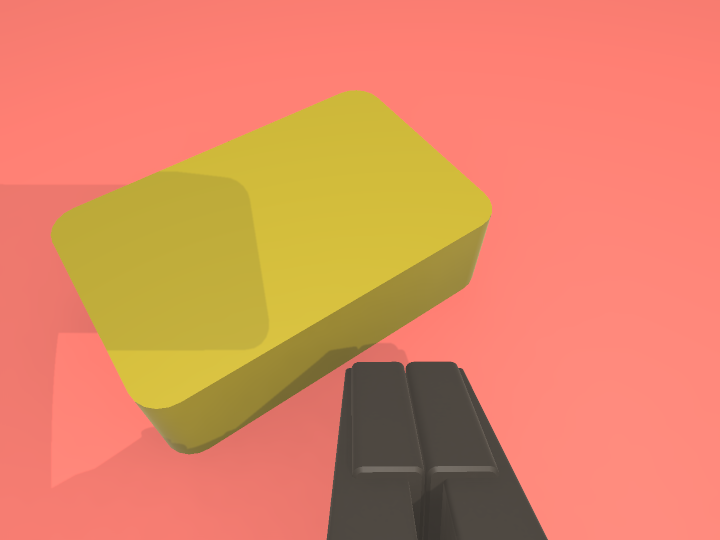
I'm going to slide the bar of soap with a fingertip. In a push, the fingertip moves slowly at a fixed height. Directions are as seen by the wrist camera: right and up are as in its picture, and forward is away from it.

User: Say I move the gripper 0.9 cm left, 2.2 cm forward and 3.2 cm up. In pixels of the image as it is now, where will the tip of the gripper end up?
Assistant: (353, 253)

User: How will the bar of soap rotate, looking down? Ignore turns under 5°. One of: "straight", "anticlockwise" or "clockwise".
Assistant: anticlockwise

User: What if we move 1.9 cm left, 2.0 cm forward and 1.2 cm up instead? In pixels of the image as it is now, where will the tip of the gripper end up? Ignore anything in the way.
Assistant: (308, 341)

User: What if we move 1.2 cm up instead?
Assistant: (403, 353)
